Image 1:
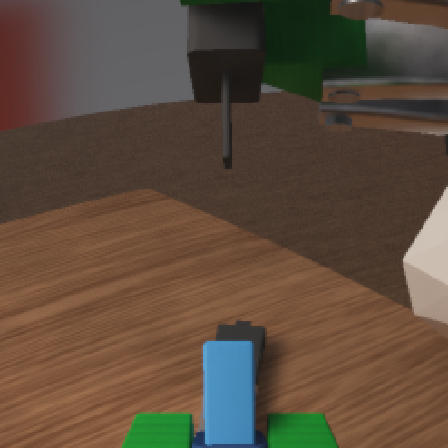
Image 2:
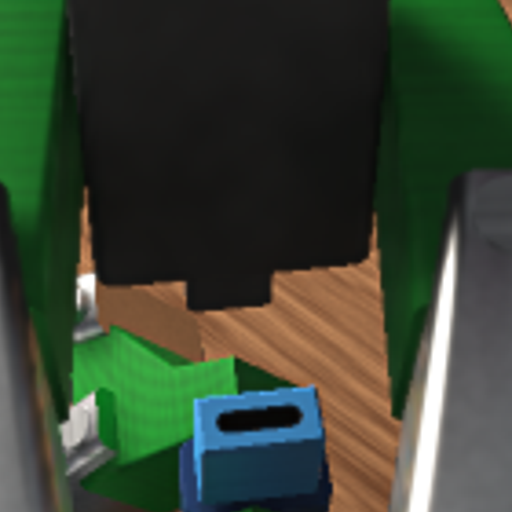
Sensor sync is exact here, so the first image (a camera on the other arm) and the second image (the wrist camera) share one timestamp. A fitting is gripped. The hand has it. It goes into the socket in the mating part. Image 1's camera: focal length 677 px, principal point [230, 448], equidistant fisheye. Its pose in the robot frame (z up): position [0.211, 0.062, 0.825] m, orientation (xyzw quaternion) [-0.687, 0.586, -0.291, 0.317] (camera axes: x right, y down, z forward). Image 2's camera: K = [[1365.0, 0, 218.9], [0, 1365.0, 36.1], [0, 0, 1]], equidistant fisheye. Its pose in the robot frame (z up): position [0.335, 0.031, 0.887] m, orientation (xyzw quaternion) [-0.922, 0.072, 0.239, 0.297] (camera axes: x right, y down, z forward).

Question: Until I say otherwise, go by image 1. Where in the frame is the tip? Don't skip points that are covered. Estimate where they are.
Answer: [227, 162]

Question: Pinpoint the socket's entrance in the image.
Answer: [228, 340]

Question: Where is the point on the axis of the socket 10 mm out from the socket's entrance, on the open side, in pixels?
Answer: [226, 258]

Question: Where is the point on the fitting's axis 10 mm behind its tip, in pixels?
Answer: [226, 85]

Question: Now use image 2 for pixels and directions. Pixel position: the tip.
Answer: [229, 303]

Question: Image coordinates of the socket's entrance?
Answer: [259, 419]

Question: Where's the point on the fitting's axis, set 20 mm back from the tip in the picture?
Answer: [227, 144]

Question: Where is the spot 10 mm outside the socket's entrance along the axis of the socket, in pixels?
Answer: [264, 366]

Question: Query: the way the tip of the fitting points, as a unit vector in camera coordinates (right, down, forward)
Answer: [0.01, 0.66, 0.75]

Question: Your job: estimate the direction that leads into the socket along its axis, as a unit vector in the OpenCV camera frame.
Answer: [-0.01, 0.67, 0.74]

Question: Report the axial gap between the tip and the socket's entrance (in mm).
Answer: 21

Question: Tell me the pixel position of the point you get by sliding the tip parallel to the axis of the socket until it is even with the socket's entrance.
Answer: [225, 425]

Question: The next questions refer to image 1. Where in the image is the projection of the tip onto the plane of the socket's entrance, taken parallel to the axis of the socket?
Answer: [230, 340]

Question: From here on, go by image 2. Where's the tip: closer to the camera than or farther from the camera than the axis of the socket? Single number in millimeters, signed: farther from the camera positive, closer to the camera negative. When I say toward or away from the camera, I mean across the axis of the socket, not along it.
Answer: -1

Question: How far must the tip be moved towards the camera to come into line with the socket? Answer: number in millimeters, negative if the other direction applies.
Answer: -1

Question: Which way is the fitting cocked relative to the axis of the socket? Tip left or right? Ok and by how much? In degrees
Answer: 1.2° right

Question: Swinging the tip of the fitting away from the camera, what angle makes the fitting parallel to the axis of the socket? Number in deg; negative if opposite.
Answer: -0.4

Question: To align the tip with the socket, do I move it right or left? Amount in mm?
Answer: 3 mm right

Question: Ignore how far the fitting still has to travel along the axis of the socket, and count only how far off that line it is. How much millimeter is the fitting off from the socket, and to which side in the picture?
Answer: 3 mm to the left

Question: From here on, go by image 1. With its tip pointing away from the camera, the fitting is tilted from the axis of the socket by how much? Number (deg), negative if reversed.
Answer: 1.3

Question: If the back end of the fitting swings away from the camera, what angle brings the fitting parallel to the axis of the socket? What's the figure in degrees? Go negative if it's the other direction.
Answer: 1.3

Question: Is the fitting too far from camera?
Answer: No
